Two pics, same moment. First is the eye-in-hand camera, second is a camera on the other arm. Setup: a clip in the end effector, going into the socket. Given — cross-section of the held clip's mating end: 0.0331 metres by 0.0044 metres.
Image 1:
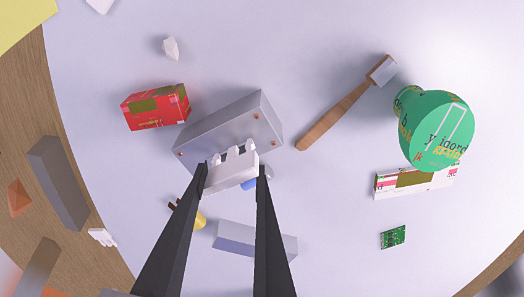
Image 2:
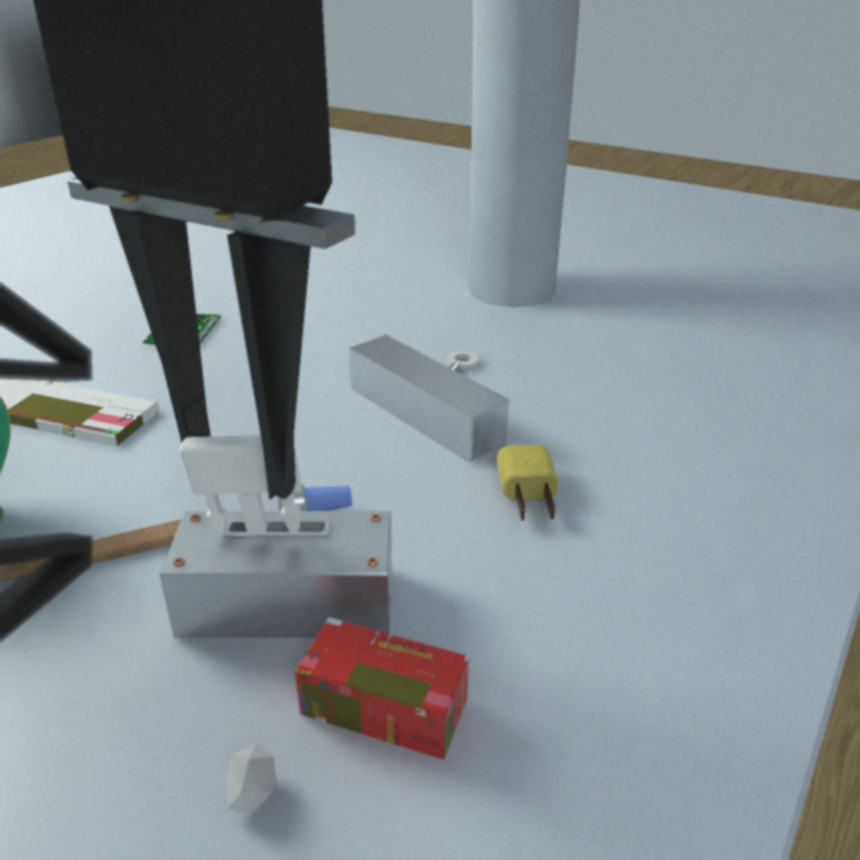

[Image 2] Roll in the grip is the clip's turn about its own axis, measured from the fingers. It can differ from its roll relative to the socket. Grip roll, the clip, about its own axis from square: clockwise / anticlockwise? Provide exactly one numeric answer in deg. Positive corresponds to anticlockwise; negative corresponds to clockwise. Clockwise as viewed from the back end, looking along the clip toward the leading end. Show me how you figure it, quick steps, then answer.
Across its leading end, its midline runs from x=217, y=530 to x=299, y=528
Square in the fingers, that would run from x=226, y=517 to x=291, y=541
So it's rolled about 28° anticlockwise
Final answer: 28
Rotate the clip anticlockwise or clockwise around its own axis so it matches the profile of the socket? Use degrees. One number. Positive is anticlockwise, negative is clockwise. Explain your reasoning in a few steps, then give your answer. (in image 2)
Across its leading end, its midline runs from x=217, y=530 to x=299, y=528
Matched to the socket, that would run from x=216, y=531 to x=299, y=527
So it's rolled about 2° clockwise
Final answer: 2
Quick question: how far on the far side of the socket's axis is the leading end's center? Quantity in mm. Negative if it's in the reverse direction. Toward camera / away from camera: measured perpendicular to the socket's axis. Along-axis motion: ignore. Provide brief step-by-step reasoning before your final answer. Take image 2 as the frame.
Image 2: leading end at x=258, y=529, socket at x=277, y=526
Image 1: leading end at x=233, y=148, socket at x=231, y=154
Let g be the gap along the axis, d the offset away from image 2's camera, and s the offset to the right in image 2
s ≈ -6.8 mm
In image 2 it looks 0.0 mm out along the axis: 0.78 g + 0.62 d + 0.01 s = 0.0
In image 1 it looks 0.9 mm across the axis (right is positive): 0.82 d - 0.57 s = 0.9
Solving: g = 3.0 mm, d = -3.6 mm
Final answer: -3.6
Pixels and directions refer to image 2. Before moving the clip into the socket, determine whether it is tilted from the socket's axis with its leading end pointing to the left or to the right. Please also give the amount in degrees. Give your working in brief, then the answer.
Leading end at x=258, y=529
30 mm back along its center line: x=241, y=463
If it were straight, that would be at x=248, y=460
The difference has a component of 7.5 px to the left
At about 3.04 px/mm, that's 7.5 / 3.04 = 2.5 mm
Its back end leans asin(2.5 / 30) = 5° that way, so its leading end points to the right
Final answer: Right, 5 degrees
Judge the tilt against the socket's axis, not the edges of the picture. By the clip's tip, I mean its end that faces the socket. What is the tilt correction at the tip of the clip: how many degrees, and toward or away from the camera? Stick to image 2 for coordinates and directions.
2° toward the camera
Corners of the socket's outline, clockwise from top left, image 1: x=209, y=160, x=249, y=142, x=253, y=148, x=214, y=165
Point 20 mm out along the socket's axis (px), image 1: x=227, y=172
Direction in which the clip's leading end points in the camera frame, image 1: [-0.01, -0.51, 0.86]
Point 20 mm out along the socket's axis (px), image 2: x=271, y=482
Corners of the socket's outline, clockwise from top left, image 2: x=231, y=521, x=325, y=521, x=323, y=531, x=227, y=532
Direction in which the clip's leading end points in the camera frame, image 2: [0.07, 0.81, 0.58]
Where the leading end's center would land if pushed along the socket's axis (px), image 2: x=258, y=535
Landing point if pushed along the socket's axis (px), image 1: x=234, y=146
